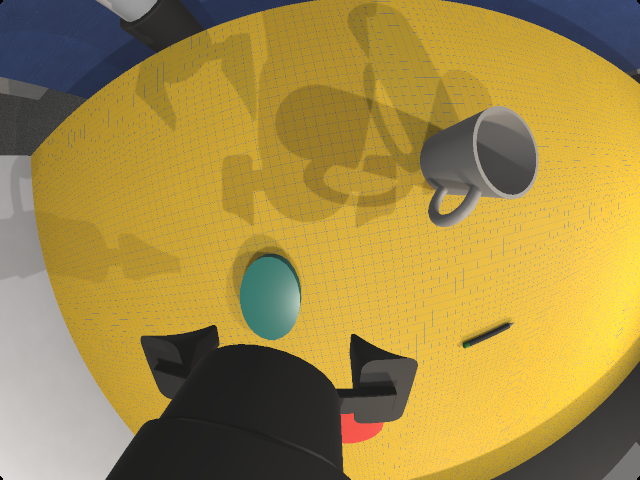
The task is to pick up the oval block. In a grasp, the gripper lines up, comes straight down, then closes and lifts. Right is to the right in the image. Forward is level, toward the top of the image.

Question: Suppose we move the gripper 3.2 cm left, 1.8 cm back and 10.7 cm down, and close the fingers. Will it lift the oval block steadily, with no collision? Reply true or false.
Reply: true

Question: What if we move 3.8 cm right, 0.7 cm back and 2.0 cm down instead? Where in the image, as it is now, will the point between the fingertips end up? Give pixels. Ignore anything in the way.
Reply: (341, 334)

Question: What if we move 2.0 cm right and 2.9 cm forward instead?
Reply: (313, 301)

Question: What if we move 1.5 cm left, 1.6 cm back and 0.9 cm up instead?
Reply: (257, 368)

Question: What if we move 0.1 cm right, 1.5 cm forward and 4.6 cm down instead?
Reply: (291, 290)

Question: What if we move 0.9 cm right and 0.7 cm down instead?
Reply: (297, 336)

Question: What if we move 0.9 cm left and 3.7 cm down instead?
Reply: (278, 313)

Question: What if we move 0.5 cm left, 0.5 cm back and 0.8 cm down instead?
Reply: (276, 340)

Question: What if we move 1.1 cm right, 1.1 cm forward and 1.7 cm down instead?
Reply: (301, 313)
